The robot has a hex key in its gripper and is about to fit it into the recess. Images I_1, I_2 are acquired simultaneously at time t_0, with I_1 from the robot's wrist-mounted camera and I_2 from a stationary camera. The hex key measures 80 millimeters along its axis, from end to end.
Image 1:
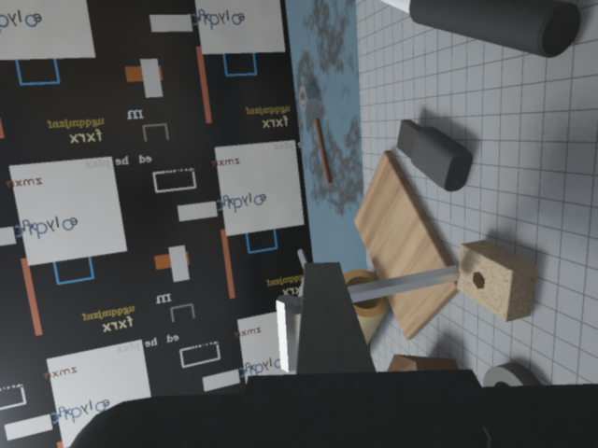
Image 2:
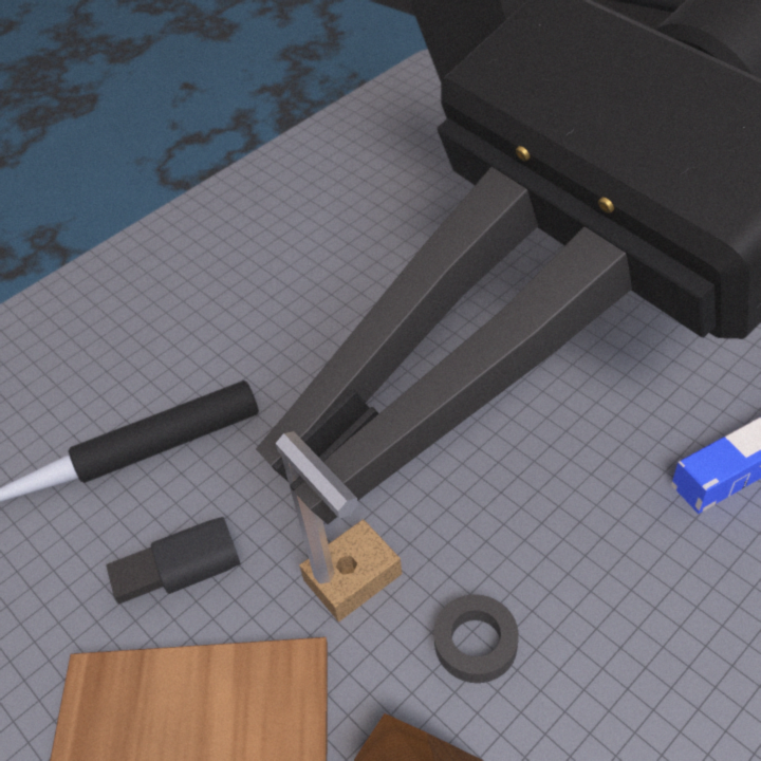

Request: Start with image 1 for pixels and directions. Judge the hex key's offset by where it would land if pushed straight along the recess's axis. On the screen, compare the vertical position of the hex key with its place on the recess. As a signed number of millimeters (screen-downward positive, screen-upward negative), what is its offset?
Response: -4.9 mm

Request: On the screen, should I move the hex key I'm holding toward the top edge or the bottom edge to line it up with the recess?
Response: bottom

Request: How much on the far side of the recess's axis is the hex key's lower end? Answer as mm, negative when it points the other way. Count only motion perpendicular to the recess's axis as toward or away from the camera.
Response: 8.1

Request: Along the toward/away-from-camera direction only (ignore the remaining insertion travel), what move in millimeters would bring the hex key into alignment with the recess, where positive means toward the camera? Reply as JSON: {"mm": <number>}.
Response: {"mm": 8.1}

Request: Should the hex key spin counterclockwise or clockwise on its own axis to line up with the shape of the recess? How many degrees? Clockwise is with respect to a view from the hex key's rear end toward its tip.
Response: 0 degrees

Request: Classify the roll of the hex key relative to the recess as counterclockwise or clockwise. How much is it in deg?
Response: 0 degrees
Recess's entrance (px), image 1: (478, 280)
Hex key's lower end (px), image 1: (455, 273)
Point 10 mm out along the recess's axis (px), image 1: (458, 284)
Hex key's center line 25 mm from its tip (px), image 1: (404, 283)
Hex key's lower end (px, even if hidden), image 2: (324, 575)
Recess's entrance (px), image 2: (346, 565)
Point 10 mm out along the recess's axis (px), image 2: (343, 551)
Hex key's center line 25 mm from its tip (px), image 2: (315, 539)
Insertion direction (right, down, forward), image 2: [0.07, 0.64, 0.76]
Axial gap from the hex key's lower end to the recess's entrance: 4.0 mm
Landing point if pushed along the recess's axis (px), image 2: (325, 580)
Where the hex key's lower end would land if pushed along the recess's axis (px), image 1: (463, 271)
